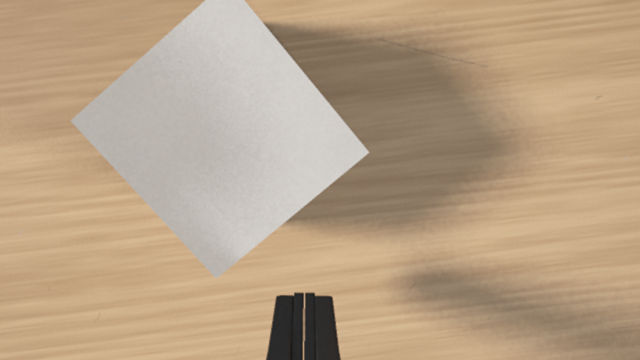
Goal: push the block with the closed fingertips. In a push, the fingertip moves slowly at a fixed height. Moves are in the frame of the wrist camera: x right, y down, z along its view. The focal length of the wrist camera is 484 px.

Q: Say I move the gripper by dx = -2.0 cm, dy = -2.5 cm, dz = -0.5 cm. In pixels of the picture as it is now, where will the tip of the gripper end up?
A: (199, 186)

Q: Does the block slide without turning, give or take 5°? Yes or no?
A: No

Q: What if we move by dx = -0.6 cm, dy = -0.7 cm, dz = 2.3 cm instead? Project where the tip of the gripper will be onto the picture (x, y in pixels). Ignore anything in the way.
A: (283, 259)

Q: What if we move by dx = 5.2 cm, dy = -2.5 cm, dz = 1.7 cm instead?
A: (526, 188)

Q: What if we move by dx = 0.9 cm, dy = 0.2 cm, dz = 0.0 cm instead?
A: (349, 320)
